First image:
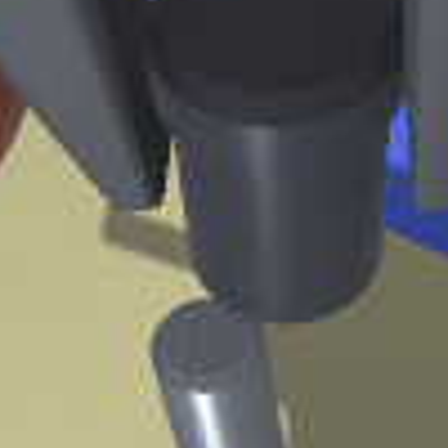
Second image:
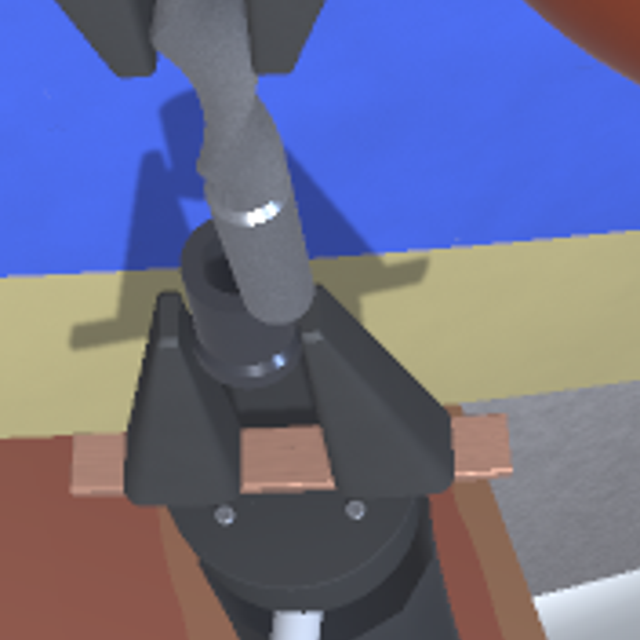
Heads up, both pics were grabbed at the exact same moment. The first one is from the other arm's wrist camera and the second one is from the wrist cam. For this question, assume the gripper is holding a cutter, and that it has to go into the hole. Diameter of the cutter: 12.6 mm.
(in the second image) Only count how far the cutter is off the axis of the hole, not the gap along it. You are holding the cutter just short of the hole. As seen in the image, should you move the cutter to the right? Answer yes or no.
No
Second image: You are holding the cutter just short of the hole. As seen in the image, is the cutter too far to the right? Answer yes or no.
Yes
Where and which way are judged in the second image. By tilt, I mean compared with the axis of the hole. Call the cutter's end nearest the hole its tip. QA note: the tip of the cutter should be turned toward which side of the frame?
Left
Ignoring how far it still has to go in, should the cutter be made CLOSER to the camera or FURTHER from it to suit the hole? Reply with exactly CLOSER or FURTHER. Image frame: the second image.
FURTHER
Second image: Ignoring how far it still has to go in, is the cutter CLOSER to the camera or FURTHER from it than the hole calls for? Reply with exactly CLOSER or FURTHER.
CLOSER
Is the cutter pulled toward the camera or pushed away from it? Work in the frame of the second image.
pulled
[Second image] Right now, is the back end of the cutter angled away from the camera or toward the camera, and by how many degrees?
Toward the camera, 4 degrees
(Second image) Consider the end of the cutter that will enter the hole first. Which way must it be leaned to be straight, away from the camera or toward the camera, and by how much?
Toward the camera, 4°
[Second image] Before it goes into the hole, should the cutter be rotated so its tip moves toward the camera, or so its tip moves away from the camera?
It should be rotated so its tip moves toward the camera.
